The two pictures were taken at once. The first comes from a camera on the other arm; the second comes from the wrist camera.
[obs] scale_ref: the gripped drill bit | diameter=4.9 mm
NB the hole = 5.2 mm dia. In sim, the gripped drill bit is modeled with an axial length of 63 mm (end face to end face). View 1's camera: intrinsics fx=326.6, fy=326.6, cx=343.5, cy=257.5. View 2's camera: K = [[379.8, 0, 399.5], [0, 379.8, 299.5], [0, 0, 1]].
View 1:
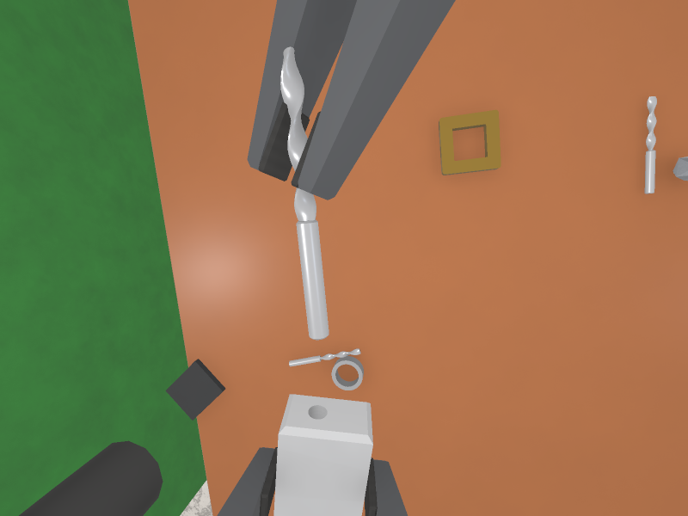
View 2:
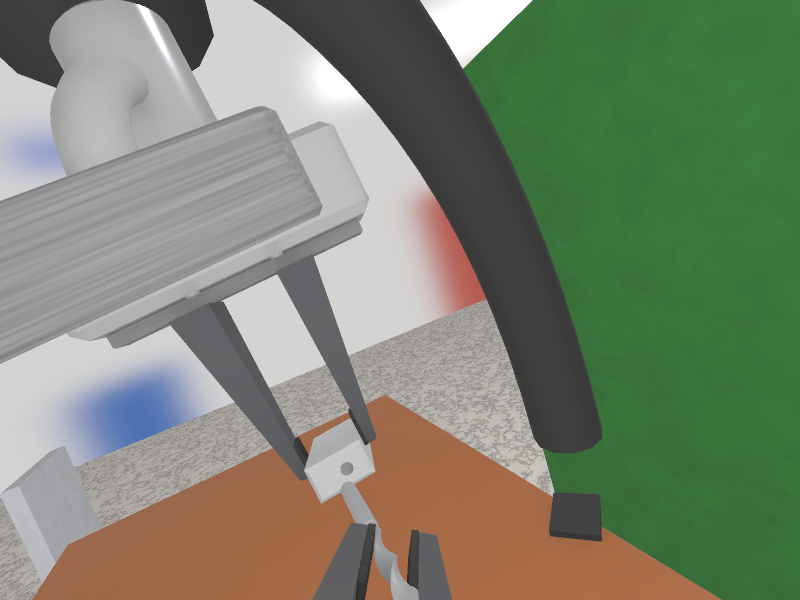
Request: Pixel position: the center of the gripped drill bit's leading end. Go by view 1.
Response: (319, 336)

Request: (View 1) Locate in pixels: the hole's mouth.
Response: (317, 412)

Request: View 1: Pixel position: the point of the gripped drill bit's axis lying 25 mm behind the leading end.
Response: (308, 235)

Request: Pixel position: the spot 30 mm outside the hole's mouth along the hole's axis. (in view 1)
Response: (327, 312)

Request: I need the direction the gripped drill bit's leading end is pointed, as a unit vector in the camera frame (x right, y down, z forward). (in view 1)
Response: [0.08, 0.98, 0.20]

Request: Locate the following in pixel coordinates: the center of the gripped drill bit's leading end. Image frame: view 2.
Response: (347, 488)

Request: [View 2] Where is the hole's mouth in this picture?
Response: (346, 468)

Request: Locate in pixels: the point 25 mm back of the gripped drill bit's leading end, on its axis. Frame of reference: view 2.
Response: (367, 524)

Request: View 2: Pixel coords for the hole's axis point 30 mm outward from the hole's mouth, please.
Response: (346, 503)

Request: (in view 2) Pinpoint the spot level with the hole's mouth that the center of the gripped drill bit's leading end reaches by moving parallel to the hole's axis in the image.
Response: (347, 462)

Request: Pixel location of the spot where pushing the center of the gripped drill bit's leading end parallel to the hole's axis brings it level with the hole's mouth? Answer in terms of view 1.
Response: (312, 416)

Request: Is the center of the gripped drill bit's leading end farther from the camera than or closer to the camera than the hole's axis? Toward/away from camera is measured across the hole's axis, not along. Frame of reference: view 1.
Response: Closer

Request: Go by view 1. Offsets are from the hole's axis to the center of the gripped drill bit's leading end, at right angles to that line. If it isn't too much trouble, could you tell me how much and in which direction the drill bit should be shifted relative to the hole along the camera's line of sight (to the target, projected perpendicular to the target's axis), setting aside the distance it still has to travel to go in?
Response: 1.9 mm away from the camera

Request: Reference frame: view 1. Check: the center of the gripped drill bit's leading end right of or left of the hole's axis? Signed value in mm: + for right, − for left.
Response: -1.4

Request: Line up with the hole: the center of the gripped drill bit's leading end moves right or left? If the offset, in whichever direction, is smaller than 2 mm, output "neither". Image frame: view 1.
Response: neither

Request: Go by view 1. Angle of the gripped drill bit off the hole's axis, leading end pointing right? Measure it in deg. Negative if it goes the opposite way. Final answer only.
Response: +11

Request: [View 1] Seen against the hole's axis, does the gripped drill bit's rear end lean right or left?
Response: Left

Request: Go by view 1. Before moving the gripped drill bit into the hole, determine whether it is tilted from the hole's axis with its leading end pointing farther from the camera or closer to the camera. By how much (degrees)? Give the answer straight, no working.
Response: 5° closer
